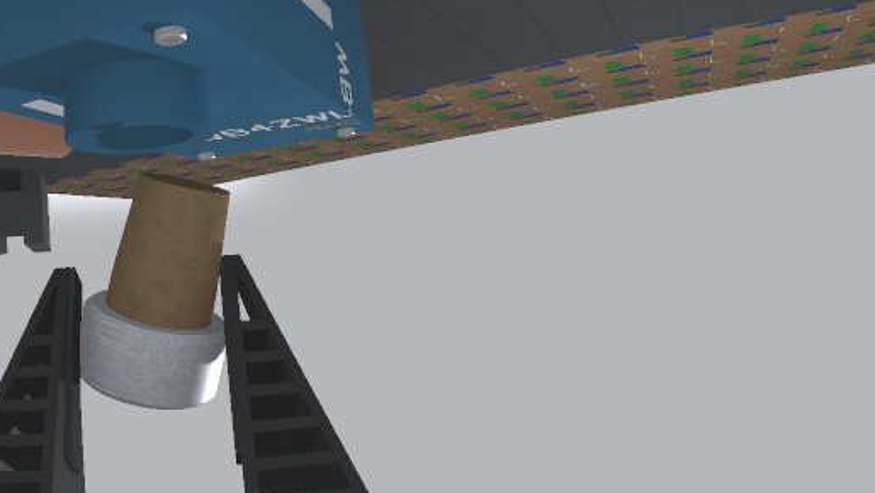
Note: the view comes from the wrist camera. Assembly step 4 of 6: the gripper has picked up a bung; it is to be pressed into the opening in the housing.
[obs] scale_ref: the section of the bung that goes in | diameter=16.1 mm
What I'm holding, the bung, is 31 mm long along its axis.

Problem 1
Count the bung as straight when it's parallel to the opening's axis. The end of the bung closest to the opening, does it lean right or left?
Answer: It leans right.
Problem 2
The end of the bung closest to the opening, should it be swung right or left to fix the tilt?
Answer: It should be swung left.
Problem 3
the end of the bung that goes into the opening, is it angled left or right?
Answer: right
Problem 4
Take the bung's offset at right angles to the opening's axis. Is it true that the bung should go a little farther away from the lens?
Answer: Yes
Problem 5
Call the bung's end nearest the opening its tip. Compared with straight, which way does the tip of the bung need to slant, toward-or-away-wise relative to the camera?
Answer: Away from the camera
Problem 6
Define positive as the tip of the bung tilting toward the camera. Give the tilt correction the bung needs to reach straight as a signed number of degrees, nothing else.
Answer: -15
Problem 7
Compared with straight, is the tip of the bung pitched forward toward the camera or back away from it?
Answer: The tip is pitched forward toward the camera.
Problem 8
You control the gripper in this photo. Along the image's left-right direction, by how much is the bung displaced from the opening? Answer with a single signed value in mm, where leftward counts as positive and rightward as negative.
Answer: -6.3 mm
